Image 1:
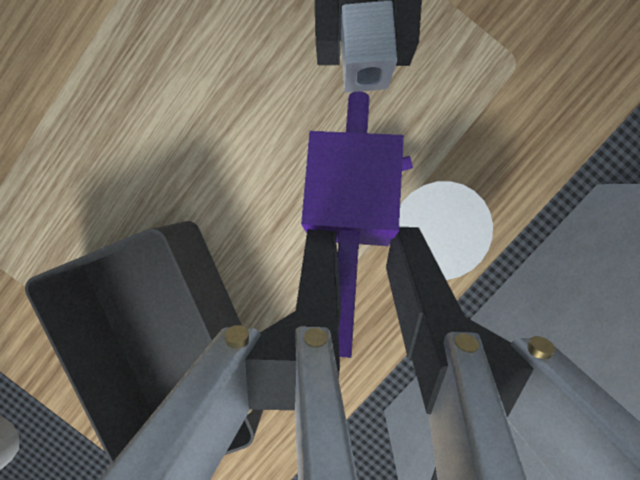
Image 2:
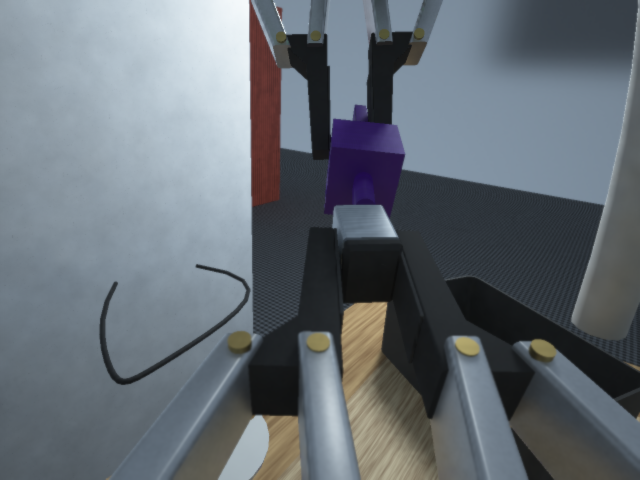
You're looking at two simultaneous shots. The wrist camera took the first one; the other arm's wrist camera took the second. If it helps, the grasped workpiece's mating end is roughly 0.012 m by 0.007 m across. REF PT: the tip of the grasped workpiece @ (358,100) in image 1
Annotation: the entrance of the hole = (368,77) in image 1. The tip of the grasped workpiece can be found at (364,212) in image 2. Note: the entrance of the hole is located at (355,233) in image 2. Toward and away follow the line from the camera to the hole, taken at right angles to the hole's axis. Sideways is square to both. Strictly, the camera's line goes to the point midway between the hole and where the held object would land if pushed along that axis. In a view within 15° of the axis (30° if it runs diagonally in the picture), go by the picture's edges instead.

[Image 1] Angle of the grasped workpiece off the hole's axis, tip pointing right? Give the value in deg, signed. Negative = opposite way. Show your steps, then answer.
Tip at (358,100)
50 mm back along its center line: (348,249)
If it were straight, that would be at (370,251)
The difference has a component of 20.8 px left
At about 3.16 px/mm, that's 20.8 / 3.16 = 6.6 mm
Its rear end leans asin(6.6 / 50) = 8° that way, so its tip points right
Answer: 8
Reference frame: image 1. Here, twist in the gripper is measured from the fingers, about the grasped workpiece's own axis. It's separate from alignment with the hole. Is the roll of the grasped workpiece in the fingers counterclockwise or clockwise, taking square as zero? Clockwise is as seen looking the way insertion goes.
counterclockwise
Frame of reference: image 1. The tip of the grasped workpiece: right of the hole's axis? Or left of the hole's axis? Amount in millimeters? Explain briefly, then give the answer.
Tip at (358,100), hole at (368,77)
Gap along the axis ≈ 9.0 mm
Pushed straight in, it lands at (356,74)
Its miss has a component of 11.8 px left
Scale that way ≈ 3.01 px/mm
Offset = 11.8 / 3.01 = 3.9 mm
Answer: 3.9 mm left
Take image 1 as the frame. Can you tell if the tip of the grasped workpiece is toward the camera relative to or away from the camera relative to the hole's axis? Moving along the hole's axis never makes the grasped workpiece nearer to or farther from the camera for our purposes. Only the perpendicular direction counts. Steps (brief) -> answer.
Image 1: tip at (358,100), hole at (368,77)
Image 2: tip at (364,212), hole at (355,233)
Let g be the gap along the axis, d the offset away from image 1's camera, and s the offset to the right in image 1
s ≈ -3.9 mm
In image 1 it looks 6.6 mm out along the axis: 0.9 g + 0.43 d + 0.01 s = 6.6
In image 2 it looks 6.0 mm out along the axis: 0.55 g - 0.74 d + 0.39 s = 6.0
Solving: g = 9.0 mm, d = -3.5 mm
Answer: toward
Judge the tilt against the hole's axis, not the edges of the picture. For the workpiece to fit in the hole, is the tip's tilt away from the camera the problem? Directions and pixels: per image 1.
Yes
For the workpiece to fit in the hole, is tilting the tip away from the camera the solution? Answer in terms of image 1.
No
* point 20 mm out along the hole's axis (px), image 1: (373,135)
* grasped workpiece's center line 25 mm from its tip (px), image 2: (361,177)
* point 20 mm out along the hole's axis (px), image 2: (346,205)
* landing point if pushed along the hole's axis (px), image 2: (369,225)
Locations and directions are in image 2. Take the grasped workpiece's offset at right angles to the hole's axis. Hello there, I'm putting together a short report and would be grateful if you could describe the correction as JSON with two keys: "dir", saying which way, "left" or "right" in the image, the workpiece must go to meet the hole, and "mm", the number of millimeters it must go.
{"dir": "left", "mm": 5.1}
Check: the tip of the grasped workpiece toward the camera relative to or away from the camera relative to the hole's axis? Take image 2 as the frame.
toward
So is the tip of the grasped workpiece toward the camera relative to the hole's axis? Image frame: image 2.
yes
